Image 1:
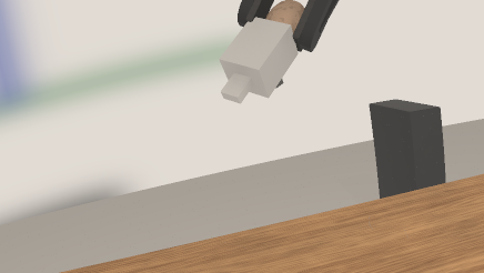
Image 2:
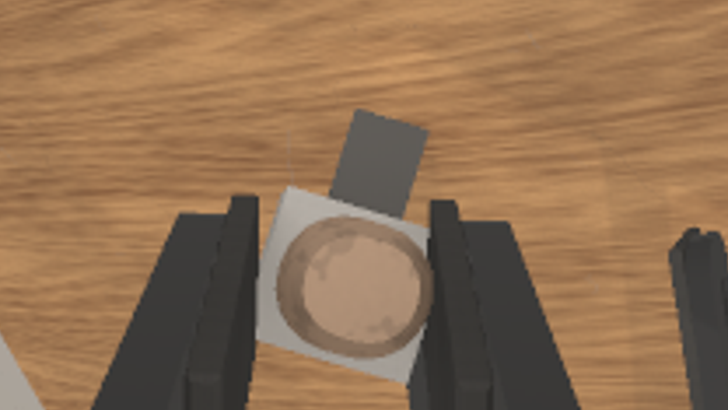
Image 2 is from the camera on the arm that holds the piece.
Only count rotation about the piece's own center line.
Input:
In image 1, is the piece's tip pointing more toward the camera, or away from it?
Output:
Toward
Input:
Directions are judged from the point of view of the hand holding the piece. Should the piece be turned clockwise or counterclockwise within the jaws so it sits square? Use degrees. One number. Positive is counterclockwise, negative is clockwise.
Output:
16
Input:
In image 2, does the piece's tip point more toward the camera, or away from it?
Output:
Away
